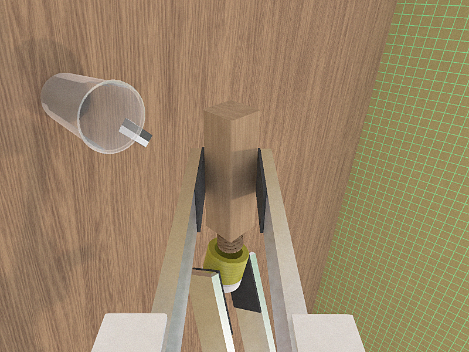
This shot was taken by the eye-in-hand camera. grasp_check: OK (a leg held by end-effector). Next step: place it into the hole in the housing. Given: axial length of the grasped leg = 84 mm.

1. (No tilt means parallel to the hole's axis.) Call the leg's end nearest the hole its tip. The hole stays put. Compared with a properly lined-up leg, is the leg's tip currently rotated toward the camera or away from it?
The tip is rotated 9° away from the camera.

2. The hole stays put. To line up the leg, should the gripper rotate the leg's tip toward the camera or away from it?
Rotate the tip 9° toward the camera.

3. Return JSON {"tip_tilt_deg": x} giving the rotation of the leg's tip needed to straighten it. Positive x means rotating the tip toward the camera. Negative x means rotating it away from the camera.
{"tip_tilt_deg": 9}

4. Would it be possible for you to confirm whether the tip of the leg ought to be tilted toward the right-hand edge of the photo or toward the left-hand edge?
It ought to be tilted toward the left-hand edge.

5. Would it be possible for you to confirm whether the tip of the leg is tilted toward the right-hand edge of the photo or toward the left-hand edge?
It is tilted toward the right-hand edge.

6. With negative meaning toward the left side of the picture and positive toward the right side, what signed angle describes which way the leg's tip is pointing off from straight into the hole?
+11°
